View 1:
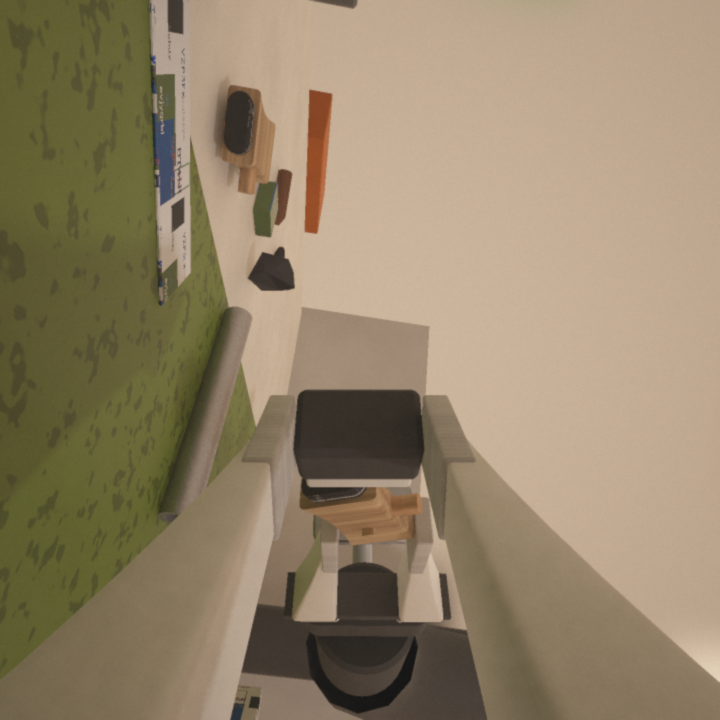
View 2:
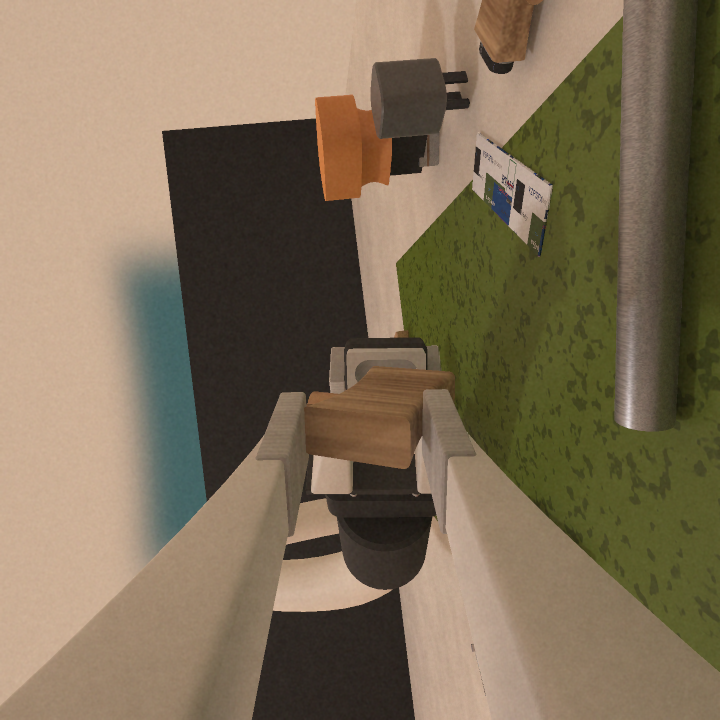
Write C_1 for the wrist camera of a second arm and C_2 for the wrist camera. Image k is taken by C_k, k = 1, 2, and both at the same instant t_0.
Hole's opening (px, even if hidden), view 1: [358, 459]
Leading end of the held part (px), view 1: [329, 480]
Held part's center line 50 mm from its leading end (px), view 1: [379, 524]
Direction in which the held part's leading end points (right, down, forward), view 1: [-0.37, -0.55, -0.75]
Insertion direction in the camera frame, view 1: [0.00, -0.58, -0.81]
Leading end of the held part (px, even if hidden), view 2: [416, 382]
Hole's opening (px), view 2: [386, 373]
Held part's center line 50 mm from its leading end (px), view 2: [357, 433]
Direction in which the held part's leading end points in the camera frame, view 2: [0.39, -0.19, 0.90]
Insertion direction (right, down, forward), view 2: [0.03, -0.19, 0.98]
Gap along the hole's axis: 22.4 mm
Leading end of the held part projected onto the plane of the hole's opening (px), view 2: [412, 367]
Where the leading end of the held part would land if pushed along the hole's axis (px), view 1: [326, 452]

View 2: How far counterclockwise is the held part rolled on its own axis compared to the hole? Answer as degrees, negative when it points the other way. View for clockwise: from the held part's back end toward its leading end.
0

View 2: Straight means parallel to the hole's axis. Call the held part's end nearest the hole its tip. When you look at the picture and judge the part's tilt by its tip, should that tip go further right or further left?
The tip should go further left.

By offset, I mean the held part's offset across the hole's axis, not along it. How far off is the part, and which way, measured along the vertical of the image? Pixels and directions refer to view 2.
2.4 mm toward the top

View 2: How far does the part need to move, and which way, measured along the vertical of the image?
2.4 mm toward the bottom

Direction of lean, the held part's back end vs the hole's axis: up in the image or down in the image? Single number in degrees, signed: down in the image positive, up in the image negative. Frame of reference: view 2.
1

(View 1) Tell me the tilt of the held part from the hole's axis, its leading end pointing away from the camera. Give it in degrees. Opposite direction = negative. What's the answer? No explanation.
2

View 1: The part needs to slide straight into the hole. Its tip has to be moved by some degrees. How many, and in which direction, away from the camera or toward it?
2 degrees, toward the camera.
